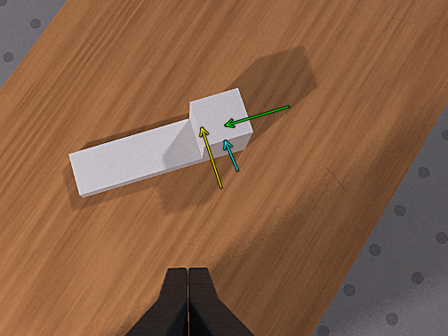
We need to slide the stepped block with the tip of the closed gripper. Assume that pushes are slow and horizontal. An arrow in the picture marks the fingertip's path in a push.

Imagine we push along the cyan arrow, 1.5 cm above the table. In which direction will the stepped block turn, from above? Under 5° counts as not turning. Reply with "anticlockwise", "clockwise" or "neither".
anticlockwise
